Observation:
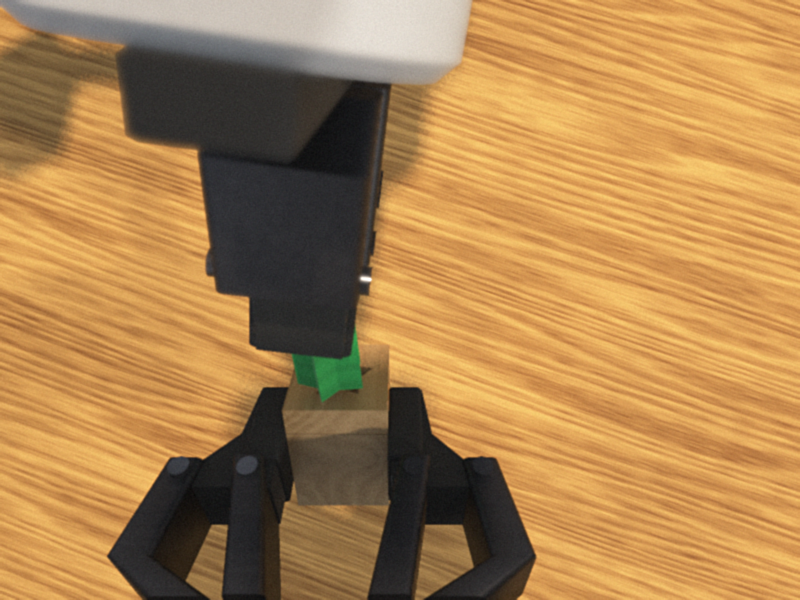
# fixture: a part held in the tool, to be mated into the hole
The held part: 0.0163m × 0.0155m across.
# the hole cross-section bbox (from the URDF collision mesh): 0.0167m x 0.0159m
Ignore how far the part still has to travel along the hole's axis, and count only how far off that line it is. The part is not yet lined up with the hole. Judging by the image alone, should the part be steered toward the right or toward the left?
Toward the right
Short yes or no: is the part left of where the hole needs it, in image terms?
Yes
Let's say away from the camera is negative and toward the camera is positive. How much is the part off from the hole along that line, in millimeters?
+4.8 mm
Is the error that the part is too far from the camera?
No
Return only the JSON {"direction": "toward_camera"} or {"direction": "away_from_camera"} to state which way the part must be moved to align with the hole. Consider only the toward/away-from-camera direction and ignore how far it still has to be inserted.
{"direction": "away_from_camera"}
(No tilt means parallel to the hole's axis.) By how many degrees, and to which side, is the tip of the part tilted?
4° to the right
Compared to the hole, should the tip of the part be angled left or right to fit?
Left.
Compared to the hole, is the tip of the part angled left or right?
Right.
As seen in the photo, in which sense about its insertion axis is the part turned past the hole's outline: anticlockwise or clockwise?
anticlockwise
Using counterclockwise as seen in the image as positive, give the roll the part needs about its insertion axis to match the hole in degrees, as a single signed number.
-25
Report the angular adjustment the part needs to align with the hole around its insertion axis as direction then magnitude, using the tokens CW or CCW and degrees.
CW 25
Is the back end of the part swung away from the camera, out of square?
Yes
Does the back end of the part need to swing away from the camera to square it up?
No
